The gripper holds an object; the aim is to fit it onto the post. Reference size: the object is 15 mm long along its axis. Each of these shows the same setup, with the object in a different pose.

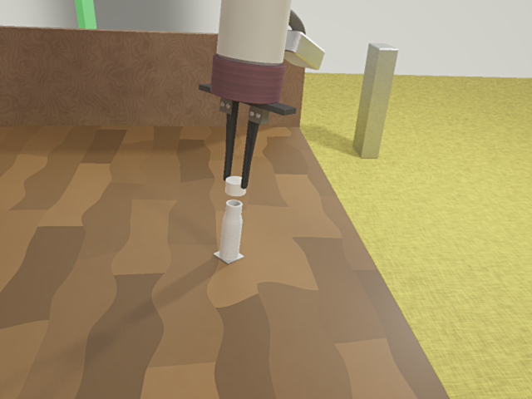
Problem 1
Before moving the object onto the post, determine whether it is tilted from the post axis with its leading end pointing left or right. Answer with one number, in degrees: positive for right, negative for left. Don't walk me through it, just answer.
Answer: 2
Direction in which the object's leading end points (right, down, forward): [-0.09, 0.90, 0.43]

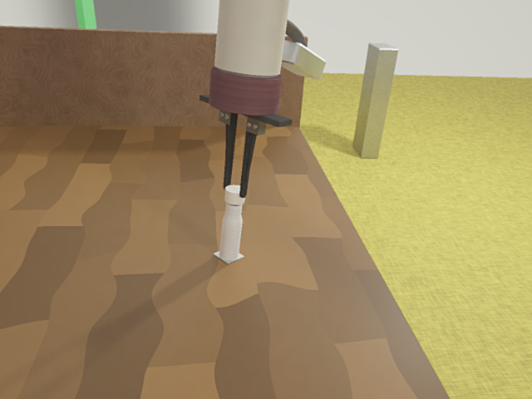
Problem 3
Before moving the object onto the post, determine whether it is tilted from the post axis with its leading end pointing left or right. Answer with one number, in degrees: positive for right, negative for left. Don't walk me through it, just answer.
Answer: 0
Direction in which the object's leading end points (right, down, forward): [-0.12, 0.90, 0.41]

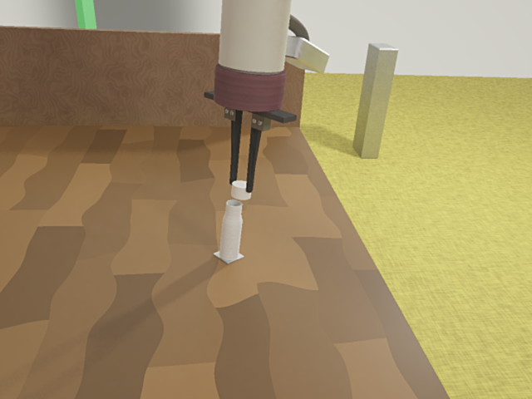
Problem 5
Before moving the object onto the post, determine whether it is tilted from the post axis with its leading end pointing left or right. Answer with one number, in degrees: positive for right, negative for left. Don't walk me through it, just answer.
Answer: -1
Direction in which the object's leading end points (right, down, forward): [-0.15, 0.91, 0.38]

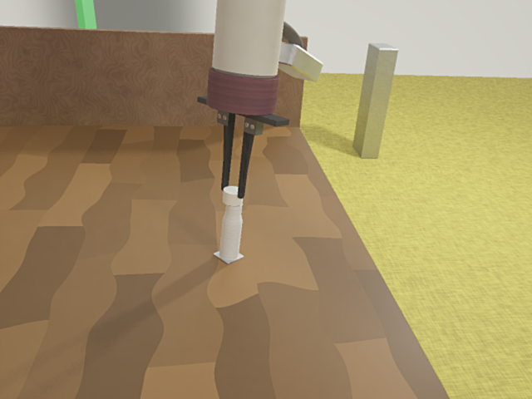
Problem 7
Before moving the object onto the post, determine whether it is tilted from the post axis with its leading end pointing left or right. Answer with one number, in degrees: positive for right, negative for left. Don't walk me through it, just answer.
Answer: 0
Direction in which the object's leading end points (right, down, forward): [-0.12, 0.90, 0.41]

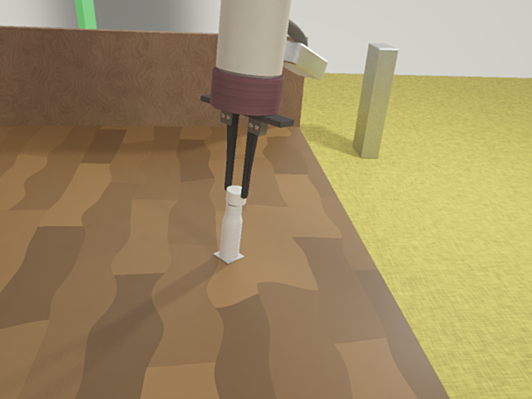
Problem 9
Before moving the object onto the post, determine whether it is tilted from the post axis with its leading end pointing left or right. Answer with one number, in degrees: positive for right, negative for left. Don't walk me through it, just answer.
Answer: -2
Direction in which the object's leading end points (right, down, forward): [-0.16, 0.89, 0.44]

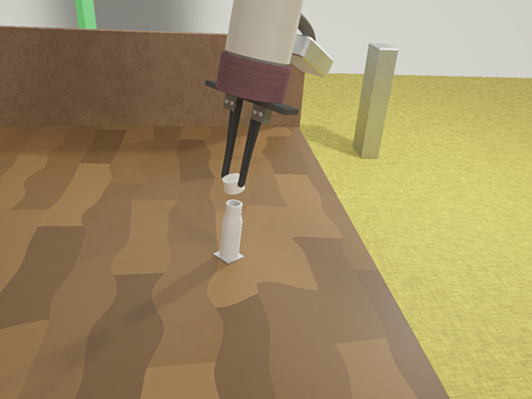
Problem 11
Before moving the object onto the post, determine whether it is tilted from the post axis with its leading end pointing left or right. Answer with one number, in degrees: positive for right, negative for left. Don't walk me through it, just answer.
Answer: 14
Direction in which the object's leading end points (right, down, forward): [0.12, 0.85, 0.51]

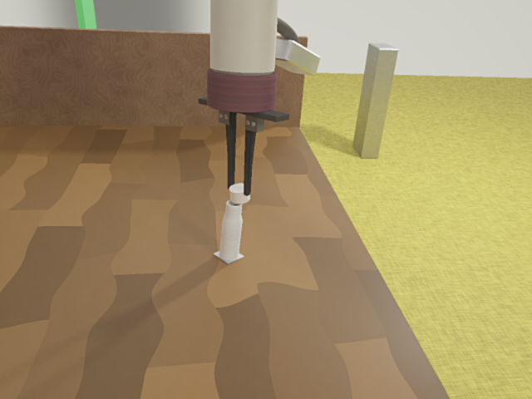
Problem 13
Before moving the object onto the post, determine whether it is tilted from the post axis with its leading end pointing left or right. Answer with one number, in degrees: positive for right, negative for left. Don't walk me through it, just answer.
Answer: 10
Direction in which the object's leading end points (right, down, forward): [0.05, 0.86, 0.50]
